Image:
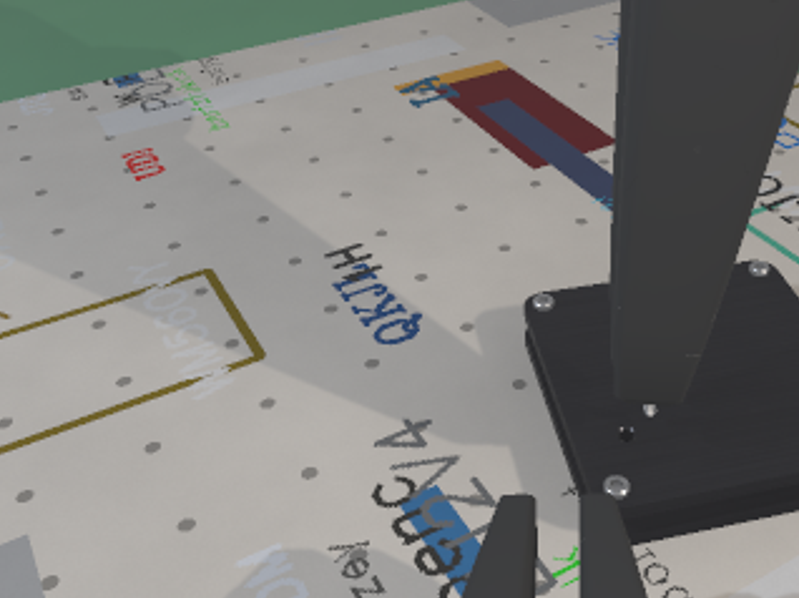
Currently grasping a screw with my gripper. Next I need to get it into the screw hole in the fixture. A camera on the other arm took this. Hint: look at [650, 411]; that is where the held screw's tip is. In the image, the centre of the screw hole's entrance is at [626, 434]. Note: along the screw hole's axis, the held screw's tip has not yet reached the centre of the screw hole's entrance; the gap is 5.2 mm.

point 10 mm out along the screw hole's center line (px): [628, 402]
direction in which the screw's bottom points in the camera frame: [0.14, 0.62, 0.77]
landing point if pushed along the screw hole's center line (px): [649, 427]
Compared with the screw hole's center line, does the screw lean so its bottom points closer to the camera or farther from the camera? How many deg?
Unclear from this view: somewhere between 5° closer and 59° farther. I'd look again from closer, or from another side.
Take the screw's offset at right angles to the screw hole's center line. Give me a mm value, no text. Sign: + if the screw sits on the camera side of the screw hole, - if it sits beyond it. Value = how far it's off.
-3
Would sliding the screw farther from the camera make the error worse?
Yes
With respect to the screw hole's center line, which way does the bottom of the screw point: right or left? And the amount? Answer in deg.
Unclear from this view: somewhere between 26° left and 25° right. A closer look or another angle would help.
